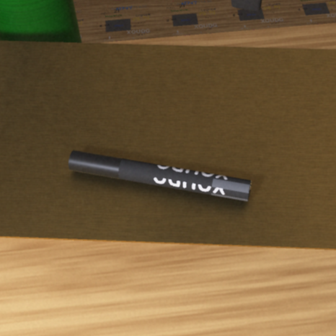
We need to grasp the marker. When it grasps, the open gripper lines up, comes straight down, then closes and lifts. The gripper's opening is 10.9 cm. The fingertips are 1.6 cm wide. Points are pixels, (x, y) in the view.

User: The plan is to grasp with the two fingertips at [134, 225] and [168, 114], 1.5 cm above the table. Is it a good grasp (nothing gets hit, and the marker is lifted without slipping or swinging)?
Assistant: No.
